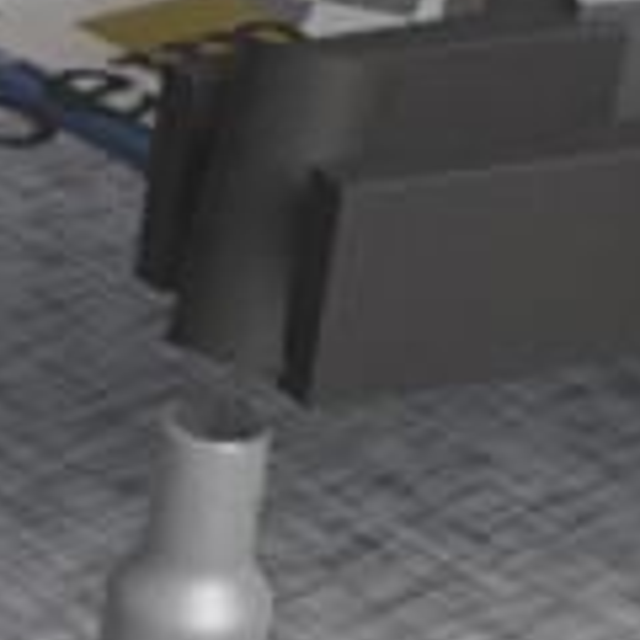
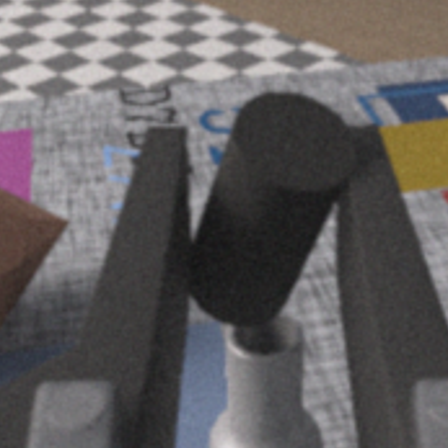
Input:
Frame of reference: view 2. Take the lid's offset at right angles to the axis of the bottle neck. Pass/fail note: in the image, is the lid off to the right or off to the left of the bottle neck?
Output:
Off to the left

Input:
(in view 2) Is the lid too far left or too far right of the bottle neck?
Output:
left

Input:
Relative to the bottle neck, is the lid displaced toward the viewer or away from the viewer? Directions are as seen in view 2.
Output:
Away from the viewer

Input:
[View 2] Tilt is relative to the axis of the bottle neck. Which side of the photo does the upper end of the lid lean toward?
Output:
The right.

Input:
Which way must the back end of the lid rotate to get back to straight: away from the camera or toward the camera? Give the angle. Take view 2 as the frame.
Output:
Away from the camera, 21°

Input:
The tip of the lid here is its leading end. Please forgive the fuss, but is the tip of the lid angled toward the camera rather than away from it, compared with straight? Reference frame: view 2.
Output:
No

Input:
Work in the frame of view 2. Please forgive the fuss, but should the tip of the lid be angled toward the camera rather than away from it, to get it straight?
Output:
Yes
